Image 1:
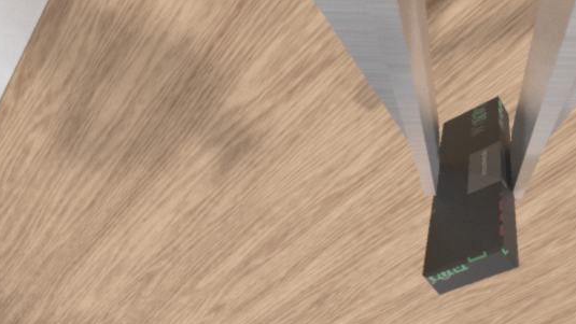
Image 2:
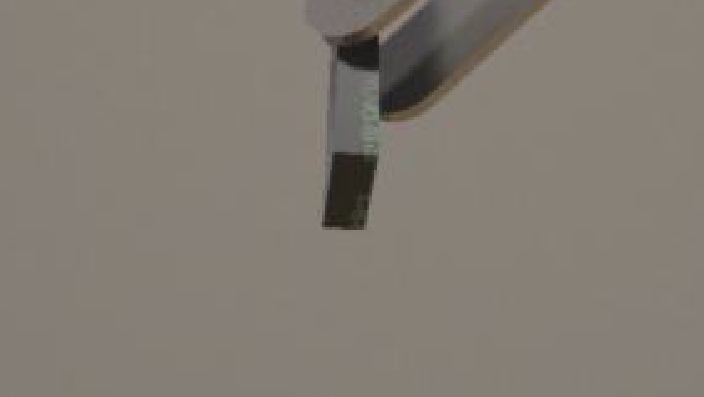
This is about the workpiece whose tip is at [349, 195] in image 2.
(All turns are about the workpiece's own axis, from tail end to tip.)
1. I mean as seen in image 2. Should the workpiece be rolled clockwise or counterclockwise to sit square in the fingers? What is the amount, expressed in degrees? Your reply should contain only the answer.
Counterclockwise, 31 deg

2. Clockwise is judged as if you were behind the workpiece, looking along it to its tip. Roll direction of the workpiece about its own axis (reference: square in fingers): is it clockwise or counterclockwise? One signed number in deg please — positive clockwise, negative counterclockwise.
-31

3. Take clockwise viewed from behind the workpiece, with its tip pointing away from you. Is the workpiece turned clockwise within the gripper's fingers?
No

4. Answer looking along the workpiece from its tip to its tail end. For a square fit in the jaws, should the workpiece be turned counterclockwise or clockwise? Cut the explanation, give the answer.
Counterclockwise
